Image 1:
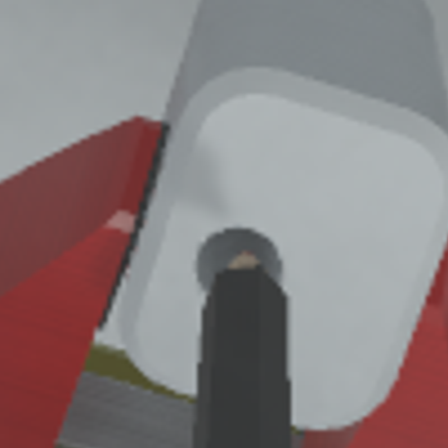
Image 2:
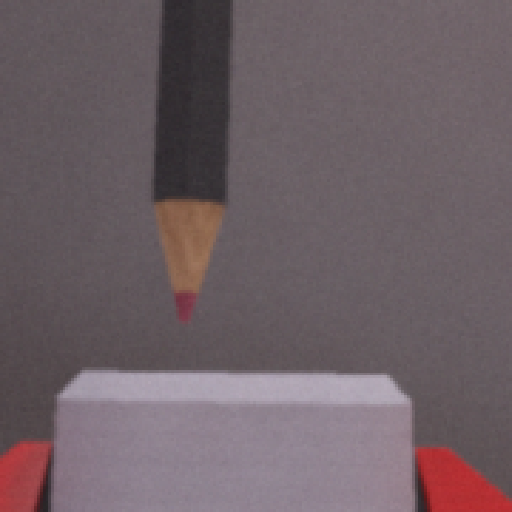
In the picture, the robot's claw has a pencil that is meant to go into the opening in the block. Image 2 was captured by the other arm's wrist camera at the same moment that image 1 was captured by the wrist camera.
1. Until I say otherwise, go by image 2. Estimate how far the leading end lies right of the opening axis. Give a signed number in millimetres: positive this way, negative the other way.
0
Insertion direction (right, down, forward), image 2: [-0.01, 0.95, -0.31]
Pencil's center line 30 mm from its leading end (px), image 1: (242, 408)
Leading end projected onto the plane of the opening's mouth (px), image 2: (183, 372)
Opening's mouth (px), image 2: (183, 372)

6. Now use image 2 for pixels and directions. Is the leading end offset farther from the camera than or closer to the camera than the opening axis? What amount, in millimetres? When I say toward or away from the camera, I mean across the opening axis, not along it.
Farther, 4 mm

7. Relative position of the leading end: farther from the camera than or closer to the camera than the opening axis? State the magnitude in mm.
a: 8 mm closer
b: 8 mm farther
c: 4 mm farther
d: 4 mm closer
c

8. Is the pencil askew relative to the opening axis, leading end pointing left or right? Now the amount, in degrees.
Left, 1°
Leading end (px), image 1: (246, 253)
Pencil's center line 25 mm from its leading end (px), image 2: (196, 56)
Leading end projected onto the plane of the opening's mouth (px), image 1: (247, 234)
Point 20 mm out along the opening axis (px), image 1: (229, 366)
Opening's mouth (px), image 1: (238, 269)
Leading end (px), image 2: (184, 322)
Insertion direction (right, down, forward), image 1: [0.02, -0.27, 0.96]
